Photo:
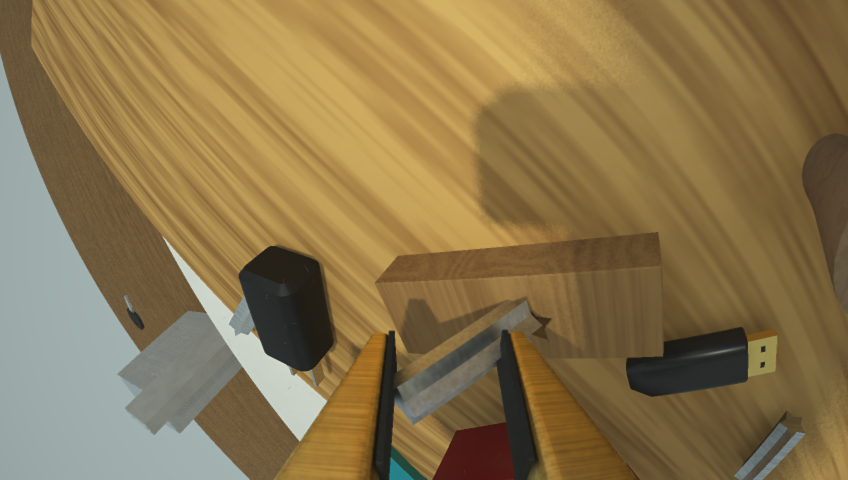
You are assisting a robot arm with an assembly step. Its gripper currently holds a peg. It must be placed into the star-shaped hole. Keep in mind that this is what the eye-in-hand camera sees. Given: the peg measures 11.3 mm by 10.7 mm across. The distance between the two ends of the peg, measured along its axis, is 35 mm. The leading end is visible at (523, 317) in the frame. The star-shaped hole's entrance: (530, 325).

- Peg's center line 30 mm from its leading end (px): (422, 388)
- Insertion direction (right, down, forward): [0.41, -0.50, 0.76]
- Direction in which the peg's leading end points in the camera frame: [0.79, -0.40, 0.46]
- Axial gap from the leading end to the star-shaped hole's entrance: 2.7 mm
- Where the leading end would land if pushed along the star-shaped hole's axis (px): (526, 310)
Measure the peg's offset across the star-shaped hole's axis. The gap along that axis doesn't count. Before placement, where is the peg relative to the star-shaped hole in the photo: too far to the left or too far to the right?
It's too far to the left.
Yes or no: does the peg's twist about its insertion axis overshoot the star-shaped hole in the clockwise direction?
Yes
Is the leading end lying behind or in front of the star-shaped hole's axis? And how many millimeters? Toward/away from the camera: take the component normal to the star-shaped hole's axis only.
In front, 4.5 mm
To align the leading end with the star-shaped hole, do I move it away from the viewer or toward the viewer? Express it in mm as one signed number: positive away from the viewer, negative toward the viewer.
4.5
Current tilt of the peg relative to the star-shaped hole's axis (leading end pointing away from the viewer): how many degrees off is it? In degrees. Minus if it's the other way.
-8
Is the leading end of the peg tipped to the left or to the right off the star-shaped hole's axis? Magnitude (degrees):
Right, 28°
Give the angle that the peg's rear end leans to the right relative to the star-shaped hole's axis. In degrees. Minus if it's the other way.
-28
